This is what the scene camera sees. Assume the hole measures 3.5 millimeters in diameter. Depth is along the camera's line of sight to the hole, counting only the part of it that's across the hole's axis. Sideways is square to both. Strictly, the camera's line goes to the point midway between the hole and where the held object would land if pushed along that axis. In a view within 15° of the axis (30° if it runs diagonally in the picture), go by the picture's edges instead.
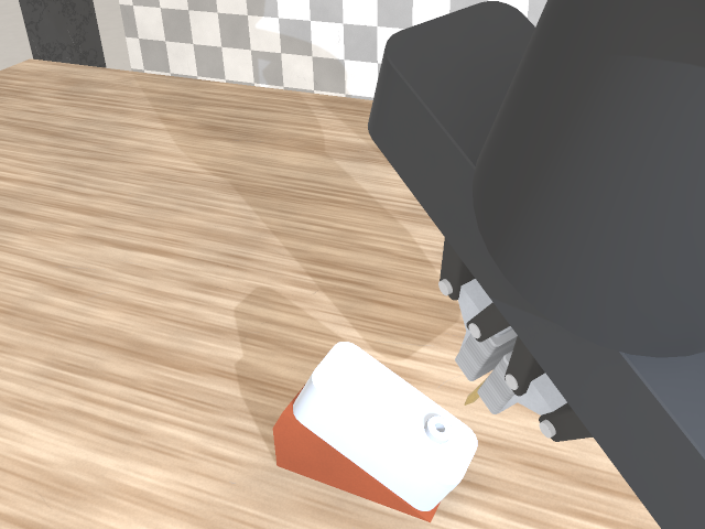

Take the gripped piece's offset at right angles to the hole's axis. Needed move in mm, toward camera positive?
2 mm
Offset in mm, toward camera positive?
-2 mm
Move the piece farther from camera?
No
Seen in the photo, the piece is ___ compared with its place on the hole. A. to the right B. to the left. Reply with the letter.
A
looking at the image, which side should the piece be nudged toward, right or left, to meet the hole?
left
